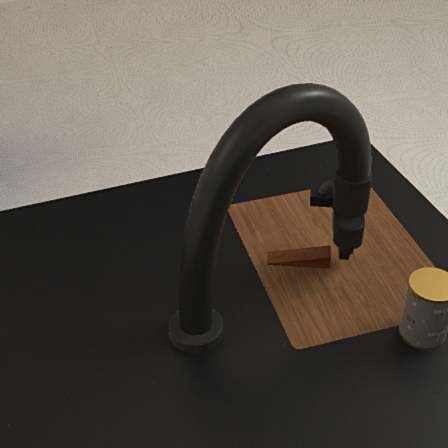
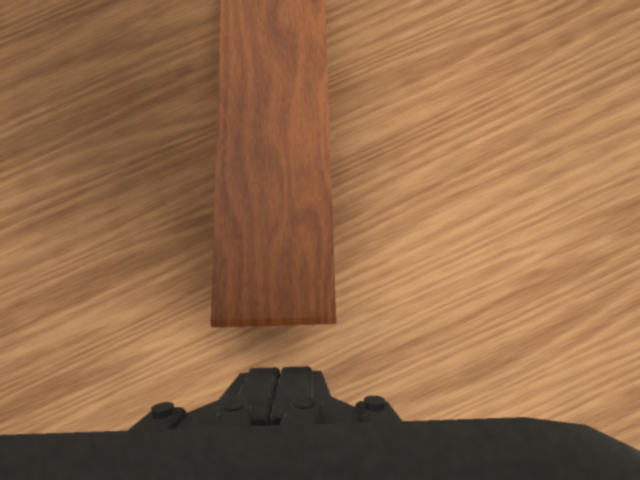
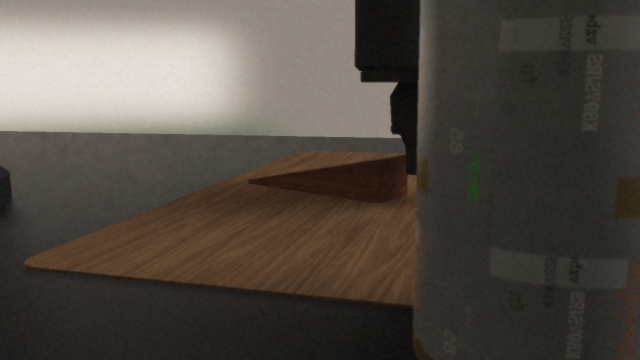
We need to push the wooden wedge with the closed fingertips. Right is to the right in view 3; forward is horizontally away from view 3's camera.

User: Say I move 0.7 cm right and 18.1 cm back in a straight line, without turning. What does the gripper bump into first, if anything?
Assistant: The can
